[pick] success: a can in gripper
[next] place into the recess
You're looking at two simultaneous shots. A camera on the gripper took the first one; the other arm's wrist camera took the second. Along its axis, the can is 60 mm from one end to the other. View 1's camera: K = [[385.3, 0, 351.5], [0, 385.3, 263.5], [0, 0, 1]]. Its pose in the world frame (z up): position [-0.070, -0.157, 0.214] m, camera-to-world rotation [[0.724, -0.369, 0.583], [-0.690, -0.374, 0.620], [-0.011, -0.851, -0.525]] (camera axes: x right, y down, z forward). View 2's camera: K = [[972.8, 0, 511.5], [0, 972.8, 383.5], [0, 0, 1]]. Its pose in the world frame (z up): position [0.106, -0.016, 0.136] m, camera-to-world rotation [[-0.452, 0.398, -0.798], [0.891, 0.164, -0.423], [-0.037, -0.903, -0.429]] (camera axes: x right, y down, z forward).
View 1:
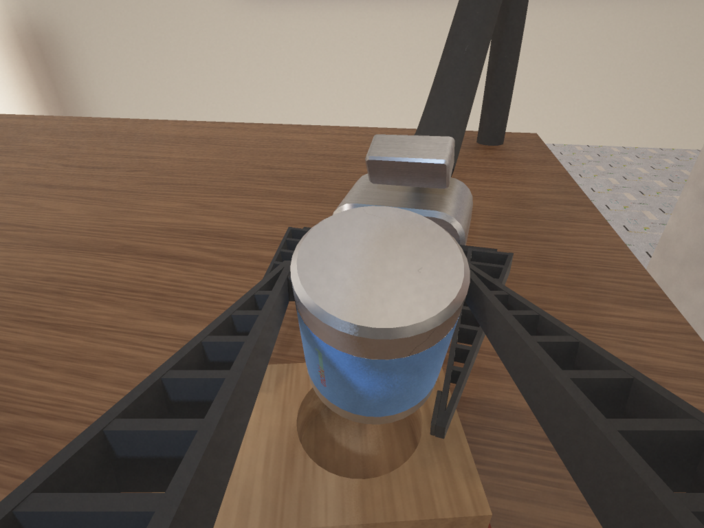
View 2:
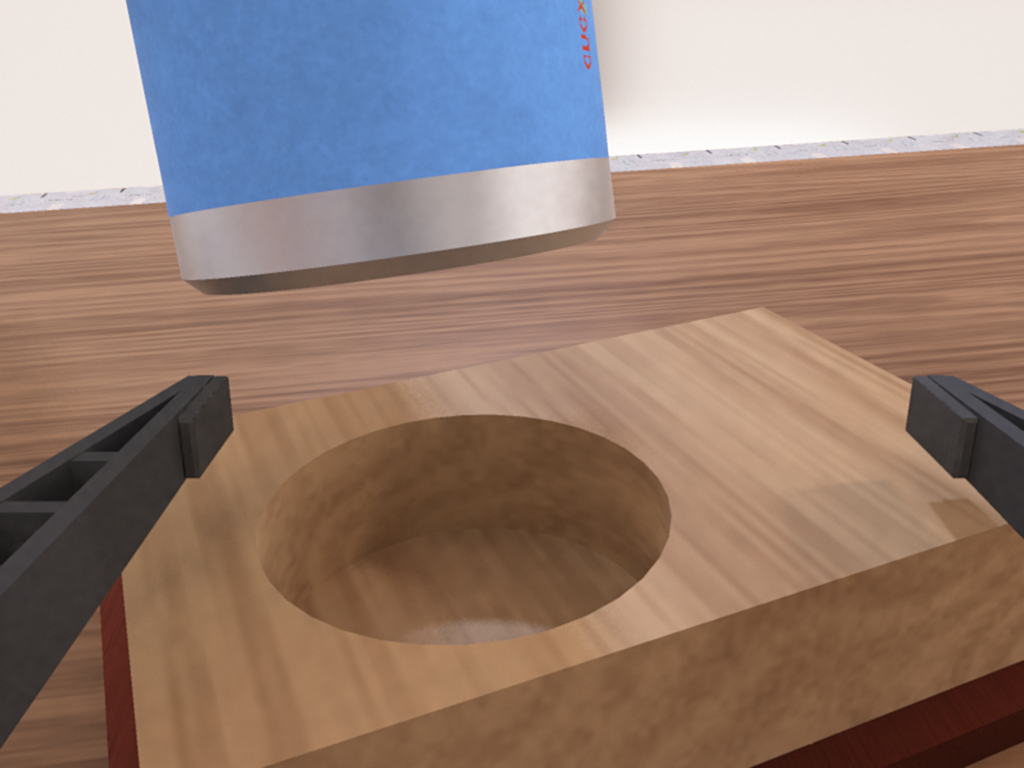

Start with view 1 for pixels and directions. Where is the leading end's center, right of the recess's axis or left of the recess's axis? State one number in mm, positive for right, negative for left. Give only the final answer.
5

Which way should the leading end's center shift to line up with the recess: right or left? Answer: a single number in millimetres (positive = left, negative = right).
5

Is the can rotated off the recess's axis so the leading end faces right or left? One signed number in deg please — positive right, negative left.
-1

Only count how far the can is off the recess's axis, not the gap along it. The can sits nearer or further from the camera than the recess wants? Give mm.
Nearer, 1 mm.

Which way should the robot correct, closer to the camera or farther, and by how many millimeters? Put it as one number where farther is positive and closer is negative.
+1 mm

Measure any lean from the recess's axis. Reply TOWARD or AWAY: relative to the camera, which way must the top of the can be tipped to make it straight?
AWAY

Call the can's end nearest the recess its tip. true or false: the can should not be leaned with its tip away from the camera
true
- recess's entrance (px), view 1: (359, 416)
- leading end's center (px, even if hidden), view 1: (372, 360)
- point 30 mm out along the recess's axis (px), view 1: (359, 370)
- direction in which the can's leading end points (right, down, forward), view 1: [0.00, 0.68, 0.73]
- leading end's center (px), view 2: (405, 262)
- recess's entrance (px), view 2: (464, 508)
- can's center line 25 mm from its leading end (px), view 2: (372, 49)
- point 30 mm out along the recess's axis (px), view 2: (450, 305)
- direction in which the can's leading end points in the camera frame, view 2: [0.13, 0.97, 0.19]
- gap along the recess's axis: 36 mm
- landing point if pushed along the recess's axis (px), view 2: (427, 512)
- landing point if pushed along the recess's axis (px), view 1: (370, 418)
